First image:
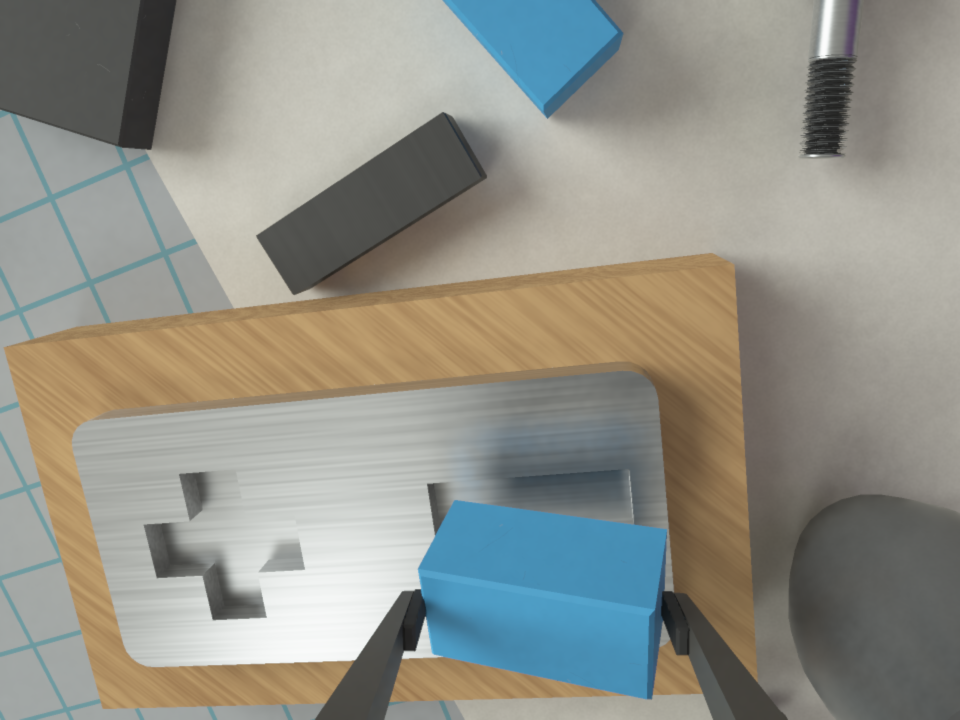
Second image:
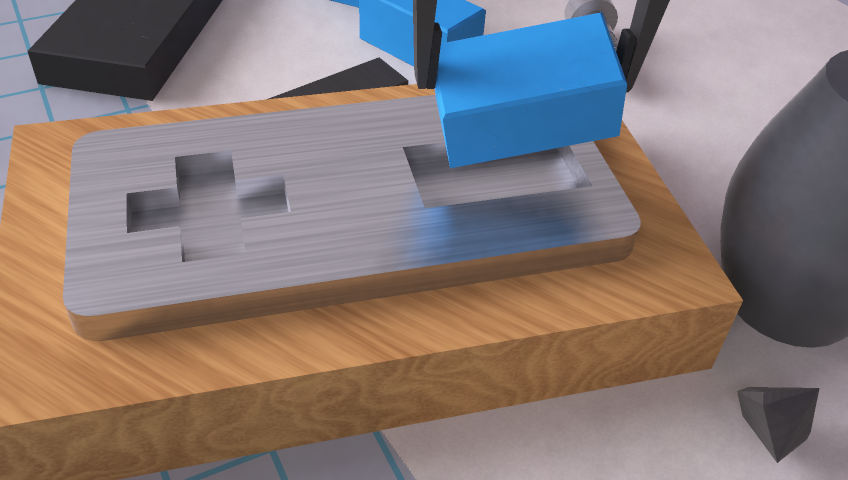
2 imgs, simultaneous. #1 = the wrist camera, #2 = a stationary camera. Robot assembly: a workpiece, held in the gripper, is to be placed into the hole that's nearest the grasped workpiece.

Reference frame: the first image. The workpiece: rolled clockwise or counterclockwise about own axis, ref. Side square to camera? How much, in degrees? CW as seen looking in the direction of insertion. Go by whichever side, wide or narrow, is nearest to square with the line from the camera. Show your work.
Across its leading end, its midline runs from (465, 539) to (661, 569)
Square to the camera, that would run from (465, 520) to (656, 589)
So it's rolled about 15° counterclockwise
=> counterclockwise, 15 deg

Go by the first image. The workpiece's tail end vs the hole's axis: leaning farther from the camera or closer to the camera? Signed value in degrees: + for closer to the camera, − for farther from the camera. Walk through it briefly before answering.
If it were straight, the workpiece would be seen about 28° from end-on
It's seen about 45° from end-on
Its tail end leans 45 - 28 = 17° farther from the camera, so its leading end points closer to the camera
=> -17

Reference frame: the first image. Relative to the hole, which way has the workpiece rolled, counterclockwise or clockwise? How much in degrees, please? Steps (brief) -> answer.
Across its leading end, its midline runs from (465, 539) to (661, 569)
Matched to the hole, that would run from (466, 546) to (661, 561)
So it's rolled about 6° clockwise
=> clockwise, 6 deg

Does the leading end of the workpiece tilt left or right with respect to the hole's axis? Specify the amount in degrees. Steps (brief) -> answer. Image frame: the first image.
Leading end at (559, 553)
20 mm back along its center line: (534, 629)
If it were straight, that would be at (556, 607)
The difference has a component of 18.9 px left
At about 5.62 px/mm, that's 18.9 / 5.62 = 3.4 mm
Its tail end leans asin(3.4 / 20) = 10° that way, so its leading end points right
=> right, 10 deg

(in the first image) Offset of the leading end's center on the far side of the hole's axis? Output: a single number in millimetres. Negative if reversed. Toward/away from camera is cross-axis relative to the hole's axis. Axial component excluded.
-1.9

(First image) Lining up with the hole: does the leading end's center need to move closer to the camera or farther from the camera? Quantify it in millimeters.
farther, 1.9 mm
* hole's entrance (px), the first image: (532, 528)
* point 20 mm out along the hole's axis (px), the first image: (525, 573)
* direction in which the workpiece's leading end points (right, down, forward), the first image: [0.31, -0.47, 0.83]
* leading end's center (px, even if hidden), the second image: (525, 118)
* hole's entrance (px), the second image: (496, 166)
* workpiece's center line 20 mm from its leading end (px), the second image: (524, 67)
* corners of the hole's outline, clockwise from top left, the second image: (402, 147), (559, 128), (592, 185), (424, 208)
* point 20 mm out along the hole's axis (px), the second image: (504, 103)
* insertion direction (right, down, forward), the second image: [-0.05, 0.71, 0.70]
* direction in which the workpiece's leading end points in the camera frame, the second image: [0.11, 0.48, 0.87]
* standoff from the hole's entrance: 14.1 mm
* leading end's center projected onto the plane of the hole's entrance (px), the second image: (518, 161)
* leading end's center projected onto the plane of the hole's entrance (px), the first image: (560, 523)
